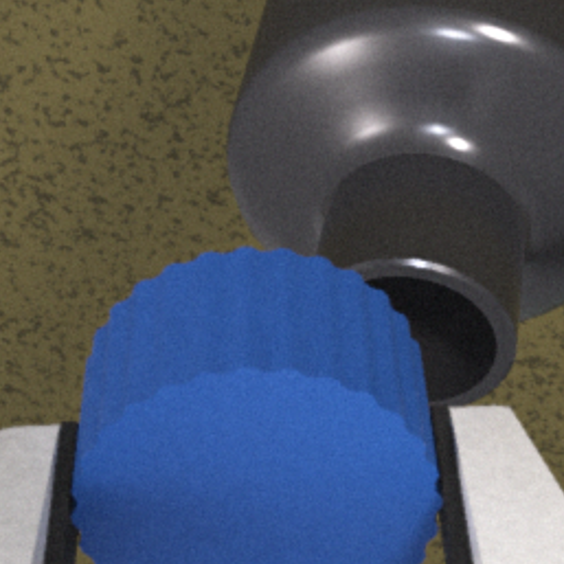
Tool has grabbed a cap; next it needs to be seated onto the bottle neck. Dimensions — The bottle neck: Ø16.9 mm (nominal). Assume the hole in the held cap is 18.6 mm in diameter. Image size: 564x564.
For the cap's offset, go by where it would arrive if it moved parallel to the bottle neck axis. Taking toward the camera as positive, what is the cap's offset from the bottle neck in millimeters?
7.6 mm
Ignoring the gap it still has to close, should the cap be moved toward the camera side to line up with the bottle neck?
No
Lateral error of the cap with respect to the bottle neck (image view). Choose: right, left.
Left
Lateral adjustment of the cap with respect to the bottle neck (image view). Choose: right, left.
Right
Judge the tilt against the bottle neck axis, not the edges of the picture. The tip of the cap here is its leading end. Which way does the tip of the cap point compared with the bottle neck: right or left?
Left
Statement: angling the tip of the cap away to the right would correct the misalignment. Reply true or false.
true
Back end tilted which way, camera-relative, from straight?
Toward the camera.
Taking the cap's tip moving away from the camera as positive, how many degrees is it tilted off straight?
8.1°
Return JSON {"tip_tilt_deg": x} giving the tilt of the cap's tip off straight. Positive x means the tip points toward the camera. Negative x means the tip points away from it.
{"tip_tilt_deg": -8.1}
